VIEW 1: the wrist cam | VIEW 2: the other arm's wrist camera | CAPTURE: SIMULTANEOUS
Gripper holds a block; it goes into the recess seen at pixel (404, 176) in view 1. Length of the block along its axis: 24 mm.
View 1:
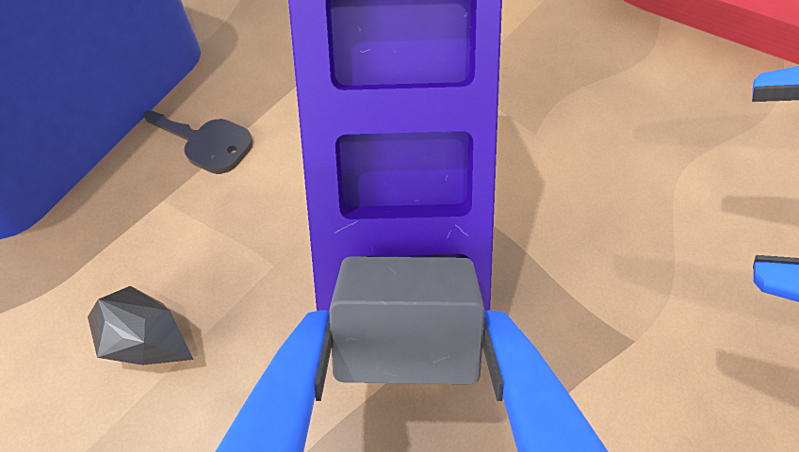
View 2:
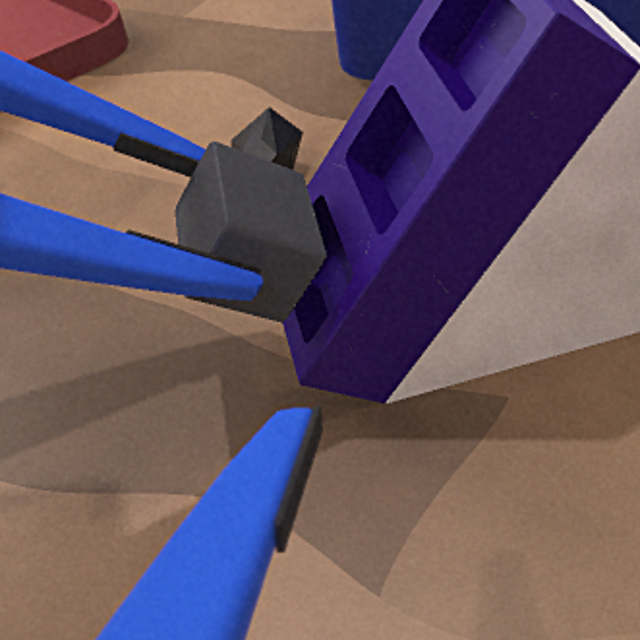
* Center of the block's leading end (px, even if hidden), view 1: [407, 293]
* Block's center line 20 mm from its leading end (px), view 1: [406, 335]
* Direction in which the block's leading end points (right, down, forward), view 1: [0.03, -0.38, 0.92]
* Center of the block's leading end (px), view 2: [293, 246]
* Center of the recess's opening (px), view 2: [386, 157]
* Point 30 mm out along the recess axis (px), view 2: [270, 107]
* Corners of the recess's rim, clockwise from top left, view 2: [391, 80], [436, 158], [380, 240], [343, 156]
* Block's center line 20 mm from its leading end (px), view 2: [214, 220]
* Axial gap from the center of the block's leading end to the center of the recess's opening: 8 mm
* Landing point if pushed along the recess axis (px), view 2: [321, 255]
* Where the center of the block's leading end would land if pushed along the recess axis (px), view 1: [406, 281]
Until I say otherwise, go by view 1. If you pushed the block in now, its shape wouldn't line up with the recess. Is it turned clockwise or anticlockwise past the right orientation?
It's turned clockwise past it.
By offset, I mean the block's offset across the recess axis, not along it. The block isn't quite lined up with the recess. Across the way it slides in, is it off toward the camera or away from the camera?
away
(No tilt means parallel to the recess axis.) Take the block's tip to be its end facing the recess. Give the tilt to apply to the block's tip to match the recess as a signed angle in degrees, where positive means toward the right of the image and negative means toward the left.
-2°
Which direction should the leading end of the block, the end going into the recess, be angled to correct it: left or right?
left
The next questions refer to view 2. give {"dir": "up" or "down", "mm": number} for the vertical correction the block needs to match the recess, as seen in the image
{"dir": "up", "mm": 27}
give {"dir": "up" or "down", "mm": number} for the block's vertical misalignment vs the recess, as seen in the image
{"dir": "down", "mm": 27}
